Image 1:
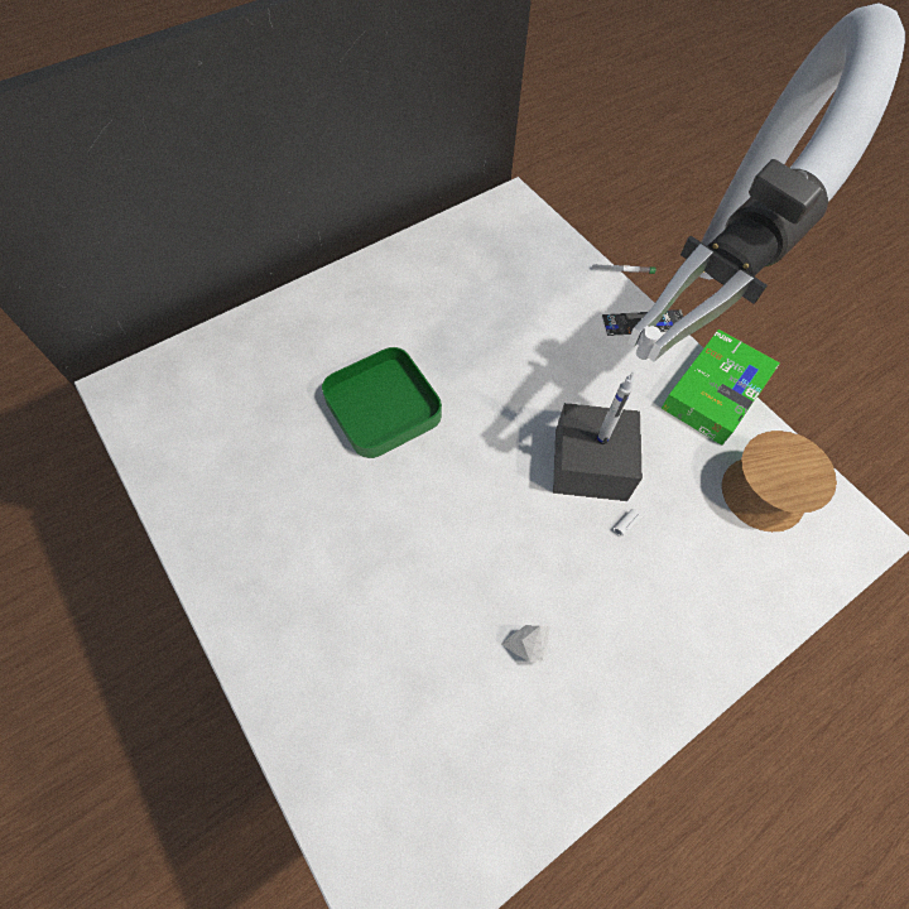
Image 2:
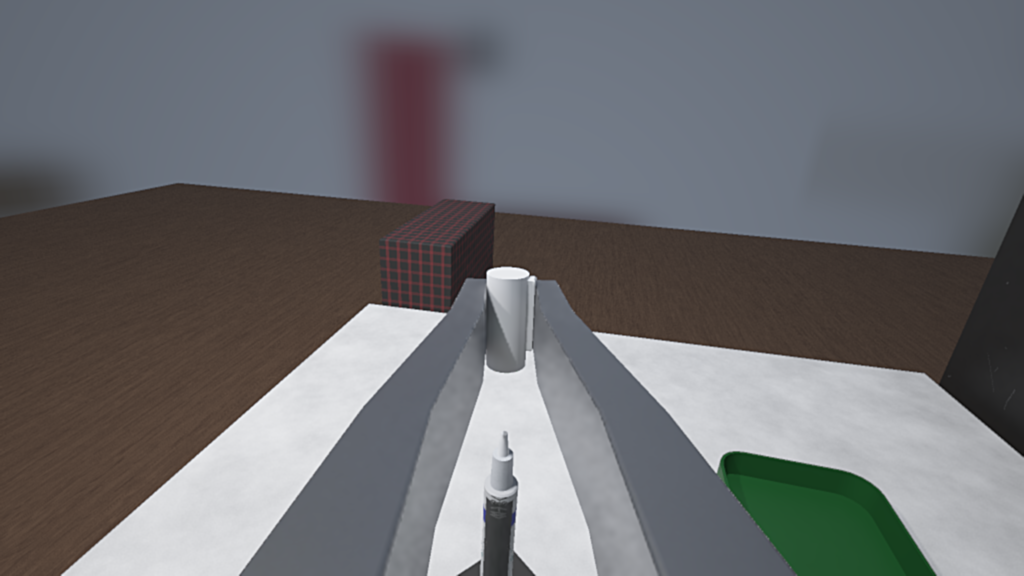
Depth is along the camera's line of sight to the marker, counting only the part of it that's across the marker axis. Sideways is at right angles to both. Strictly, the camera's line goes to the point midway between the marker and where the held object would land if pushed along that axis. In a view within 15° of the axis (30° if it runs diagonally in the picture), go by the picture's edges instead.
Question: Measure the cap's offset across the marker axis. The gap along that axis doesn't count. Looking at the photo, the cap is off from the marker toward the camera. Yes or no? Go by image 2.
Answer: Yes

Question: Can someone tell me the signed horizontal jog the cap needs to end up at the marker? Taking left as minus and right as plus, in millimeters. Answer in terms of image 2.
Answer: +0.9 mm

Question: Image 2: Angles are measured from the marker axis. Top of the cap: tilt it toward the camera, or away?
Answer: Toward

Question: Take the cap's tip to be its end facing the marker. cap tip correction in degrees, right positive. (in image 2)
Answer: -2
